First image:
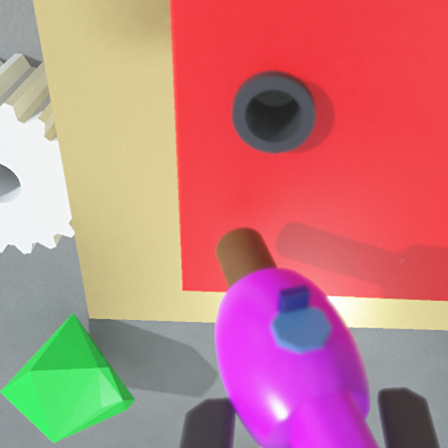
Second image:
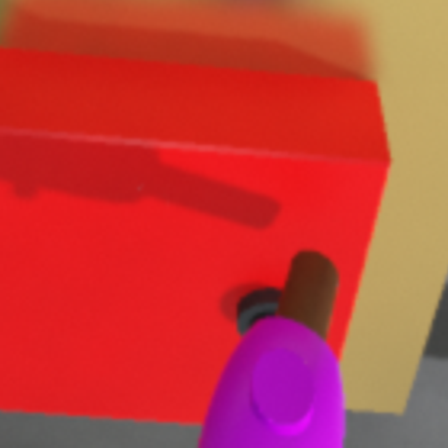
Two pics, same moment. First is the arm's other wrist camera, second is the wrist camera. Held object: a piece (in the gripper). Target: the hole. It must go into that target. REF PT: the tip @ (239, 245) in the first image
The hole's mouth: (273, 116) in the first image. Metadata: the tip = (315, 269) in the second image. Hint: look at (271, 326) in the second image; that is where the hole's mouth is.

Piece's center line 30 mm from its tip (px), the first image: (313, 414)
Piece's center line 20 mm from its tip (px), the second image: (275, 425)
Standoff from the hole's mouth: 3.3 mm
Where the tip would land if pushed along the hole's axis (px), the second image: (313, 245)
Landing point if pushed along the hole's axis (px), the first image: (240, 232)
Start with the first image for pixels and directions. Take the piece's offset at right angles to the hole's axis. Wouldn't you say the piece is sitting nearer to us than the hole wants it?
No
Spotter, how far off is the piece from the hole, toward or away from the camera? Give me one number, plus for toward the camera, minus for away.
-19.9 mm
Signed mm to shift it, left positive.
-3.7 mm
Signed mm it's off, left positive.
3.7 mm
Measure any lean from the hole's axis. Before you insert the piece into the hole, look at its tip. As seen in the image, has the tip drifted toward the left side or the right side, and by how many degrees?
The left side, 20 degrees
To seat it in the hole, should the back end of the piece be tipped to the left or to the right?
left
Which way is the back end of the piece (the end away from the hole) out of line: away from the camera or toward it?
Away from the camera
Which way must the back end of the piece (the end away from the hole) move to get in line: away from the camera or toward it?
Toward it
